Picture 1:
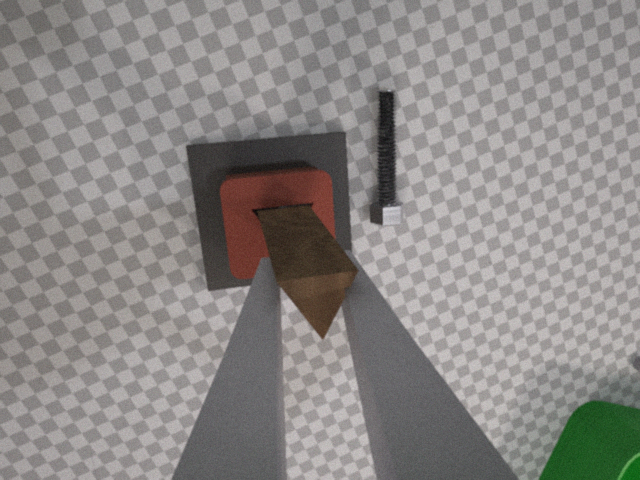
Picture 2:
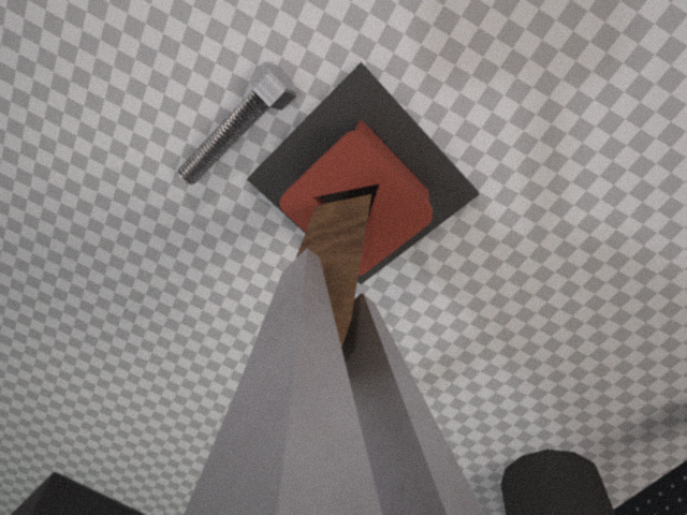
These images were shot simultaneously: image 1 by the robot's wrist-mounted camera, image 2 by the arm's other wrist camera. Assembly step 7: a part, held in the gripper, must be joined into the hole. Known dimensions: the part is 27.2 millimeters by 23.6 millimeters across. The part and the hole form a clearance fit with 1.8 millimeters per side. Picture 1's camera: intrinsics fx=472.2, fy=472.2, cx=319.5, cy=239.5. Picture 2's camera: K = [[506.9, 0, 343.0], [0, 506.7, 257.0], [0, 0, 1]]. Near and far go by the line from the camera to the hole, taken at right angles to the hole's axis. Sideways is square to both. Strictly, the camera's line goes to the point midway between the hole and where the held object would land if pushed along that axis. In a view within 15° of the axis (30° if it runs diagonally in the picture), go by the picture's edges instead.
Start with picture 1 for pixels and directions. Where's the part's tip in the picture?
(284, 222)
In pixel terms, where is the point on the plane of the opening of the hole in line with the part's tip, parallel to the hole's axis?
(283, 220)
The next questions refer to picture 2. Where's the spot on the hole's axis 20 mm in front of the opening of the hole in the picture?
(346, 227)
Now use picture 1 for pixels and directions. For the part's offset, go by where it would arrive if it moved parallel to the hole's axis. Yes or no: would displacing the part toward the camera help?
No
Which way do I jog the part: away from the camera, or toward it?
away
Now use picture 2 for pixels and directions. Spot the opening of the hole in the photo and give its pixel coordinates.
(350, 208)
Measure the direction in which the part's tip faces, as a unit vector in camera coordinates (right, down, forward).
[0.11, -0.49, 0.86]
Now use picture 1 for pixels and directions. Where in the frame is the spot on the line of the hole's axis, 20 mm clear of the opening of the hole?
(288, 233)
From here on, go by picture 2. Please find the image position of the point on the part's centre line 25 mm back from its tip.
(341, 238)
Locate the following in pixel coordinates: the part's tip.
(347, 214)
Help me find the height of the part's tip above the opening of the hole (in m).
0.005 m
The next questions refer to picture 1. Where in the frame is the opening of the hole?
(284, 223)
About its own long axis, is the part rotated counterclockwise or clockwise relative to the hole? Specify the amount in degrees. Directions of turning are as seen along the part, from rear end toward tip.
0 deg
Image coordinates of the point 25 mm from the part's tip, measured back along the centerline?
(291, 236)
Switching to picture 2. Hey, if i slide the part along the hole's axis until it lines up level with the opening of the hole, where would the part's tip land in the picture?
(348, 210)
